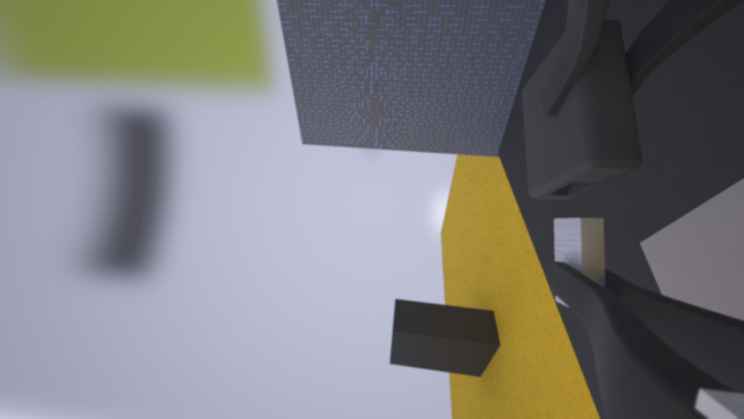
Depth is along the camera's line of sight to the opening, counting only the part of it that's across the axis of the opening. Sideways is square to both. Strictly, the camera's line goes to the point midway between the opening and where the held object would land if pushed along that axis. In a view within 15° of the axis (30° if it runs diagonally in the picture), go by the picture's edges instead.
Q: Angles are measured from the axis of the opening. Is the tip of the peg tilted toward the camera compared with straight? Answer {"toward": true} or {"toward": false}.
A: {"toward": true}
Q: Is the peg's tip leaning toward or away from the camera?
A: It's leaning toward the camera.
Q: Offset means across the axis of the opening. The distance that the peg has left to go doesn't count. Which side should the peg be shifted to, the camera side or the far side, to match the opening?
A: The far side, 3 mm.
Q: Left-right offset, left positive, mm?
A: -1 mm
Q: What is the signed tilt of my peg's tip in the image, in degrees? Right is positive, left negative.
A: 3.6°
